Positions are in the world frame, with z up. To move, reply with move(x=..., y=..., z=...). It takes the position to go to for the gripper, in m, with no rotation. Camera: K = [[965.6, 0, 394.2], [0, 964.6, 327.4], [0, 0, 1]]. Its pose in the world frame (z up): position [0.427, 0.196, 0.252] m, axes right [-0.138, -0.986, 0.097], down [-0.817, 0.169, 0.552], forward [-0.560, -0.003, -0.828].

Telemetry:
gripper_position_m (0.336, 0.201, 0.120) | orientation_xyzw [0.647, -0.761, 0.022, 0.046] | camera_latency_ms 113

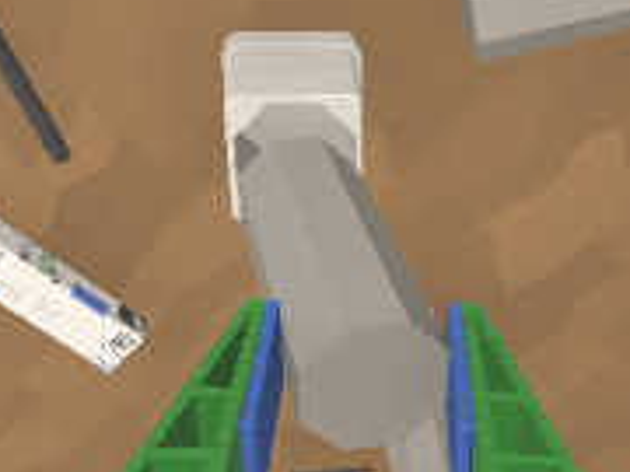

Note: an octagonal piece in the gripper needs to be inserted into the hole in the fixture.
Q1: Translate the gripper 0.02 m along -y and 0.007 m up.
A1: move(x=0.336, y=0.181, z=0.127)
